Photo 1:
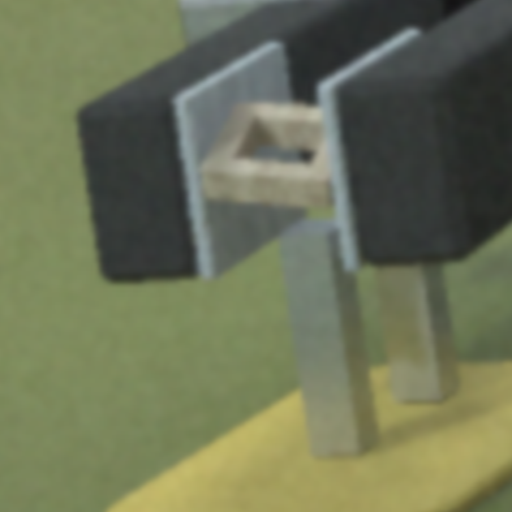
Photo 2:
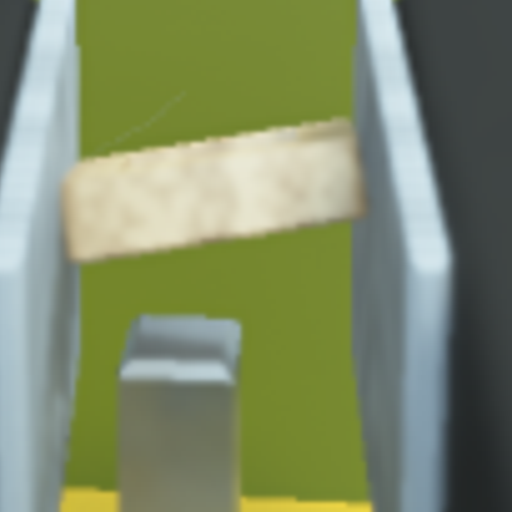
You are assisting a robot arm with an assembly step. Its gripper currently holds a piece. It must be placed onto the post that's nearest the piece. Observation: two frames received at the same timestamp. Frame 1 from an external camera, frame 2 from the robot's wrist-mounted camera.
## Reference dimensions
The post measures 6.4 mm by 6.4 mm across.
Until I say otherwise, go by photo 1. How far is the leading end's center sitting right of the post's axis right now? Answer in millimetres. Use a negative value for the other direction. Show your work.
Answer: Leading end at (285, 169), post at (312, 223)
Gap along the axis ≈ 6.9 mm
Pushed straight on, it lands at (294, 224)
Its miss has a component of 17.9 px left
Scale that way ≈ 8.43 px/mm
Offset = 17.9 / 8.43 = 2.1 mm
=> -2.1
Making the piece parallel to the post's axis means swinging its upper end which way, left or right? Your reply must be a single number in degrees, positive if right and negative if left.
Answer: -2
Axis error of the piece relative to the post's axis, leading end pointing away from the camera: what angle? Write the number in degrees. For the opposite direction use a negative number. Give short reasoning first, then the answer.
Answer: If it were straight, the piece would be seen about 80° from end-on
It's seen about 58° from end-on
Its upper end leans 80 - 58 = 22° towards the camera, so its leading end points away from the camera
=> 22
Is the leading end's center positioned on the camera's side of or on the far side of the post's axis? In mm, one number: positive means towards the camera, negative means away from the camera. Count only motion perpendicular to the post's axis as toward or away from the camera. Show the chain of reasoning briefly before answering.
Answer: Photo 1: leading end at (285, 169), post at (312, 223)
Photo 2: leading end at (222, 225), post at (180, 338)
Let g be the gap along the axis, d the offset away from photo 1's camera, and s the offset to the right in photo 1
s ≈ -2.1 mm
In photo 1 it looks 6.9 mm out along the axis: 0.98 g + 0.19 d = 6.9
In photo 2 it looks 6.0 mm out along the axis: 0.88 g - 0.45 d - 0.16 s = 6.0
Solving: g = 6.9 mm, d = 0.9 mm
=> -0.9
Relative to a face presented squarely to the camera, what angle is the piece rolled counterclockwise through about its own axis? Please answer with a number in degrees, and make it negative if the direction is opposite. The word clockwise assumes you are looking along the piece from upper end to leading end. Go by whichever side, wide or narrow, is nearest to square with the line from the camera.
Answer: -19
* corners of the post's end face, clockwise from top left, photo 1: (284, 229), (301, 219), (339, 218), (322, 227)
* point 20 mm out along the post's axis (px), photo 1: (288, 63)
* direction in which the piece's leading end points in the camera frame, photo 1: [0.21, 0.84, 0.49]
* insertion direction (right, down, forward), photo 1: [0.18, 0.97, 0.14]
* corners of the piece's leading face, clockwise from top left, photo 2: (91, 232), (359, 189), (371, 218), (65, 267)
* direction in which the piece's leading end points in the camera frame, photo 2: [0.16, 0.98, -0.10]
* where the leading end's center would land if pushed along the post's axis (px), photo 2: (222, 340)
